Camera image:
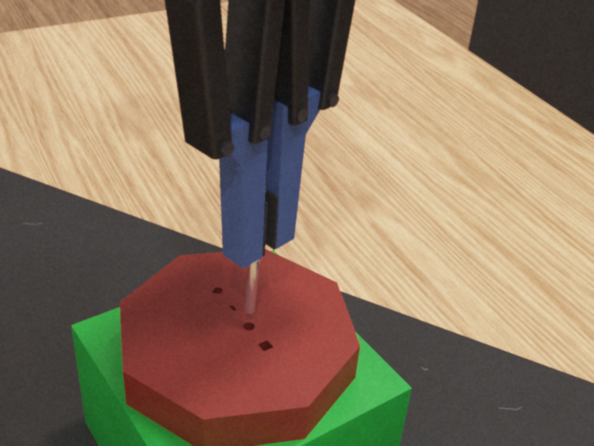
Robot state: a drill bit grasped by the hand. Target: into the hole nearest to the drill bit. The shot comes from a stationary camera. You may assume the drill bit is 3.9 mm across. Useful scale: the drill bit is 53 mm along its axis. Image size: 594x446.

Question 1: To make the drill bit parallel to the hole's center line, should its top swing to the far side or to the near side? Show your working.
Bottom at (249, 311)
10 mm back along its center line: (251, 289)
If it were straight, that would be at (250, 291)
The difference has a component of 1.9 px to the far side
At about 1.83 px/mm, that's 1.9 / 1.83 = 1.0 mm
Its top leans asin(1.0 / 10) = 6° that way, so its bottom points to the near side
So: Near side

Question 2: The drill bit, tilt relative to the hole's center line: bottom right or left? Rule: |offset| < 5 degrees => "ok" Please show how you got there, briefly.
Bottom at (249, 311)
10 mm back along its center line: (251, 289)
If it were straight, that would be at (250, 291)
The difference has a component of 1.3 px right
At about 2.74 px/mm, that's 1.3 / 2.74 = 0.5 mm
Its top leans asin(0.5 / 10) = 3° that way, so its bottom points left
So: ok

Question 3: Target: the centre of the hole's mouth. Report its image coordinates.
(248, 326)

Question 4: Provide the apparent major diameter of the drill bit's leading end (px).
11 px

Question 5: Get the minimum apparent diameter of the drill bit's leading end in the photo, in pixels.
6 px

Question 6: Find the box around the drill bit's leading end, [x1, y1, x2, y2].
[244, 308, 254, 314]

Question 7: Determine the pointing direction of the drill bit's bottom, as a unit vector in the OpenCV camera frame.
[-0.10, 0.86, 0.51]

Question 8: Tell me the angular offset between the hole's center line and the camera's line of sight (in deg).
46 degrees

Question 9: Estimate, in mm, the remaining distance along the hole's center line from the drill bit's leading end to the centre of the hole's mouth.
7.8 mm

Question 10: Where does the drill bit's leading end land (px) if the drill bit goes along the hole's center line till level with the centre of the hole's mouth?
(249, 326)
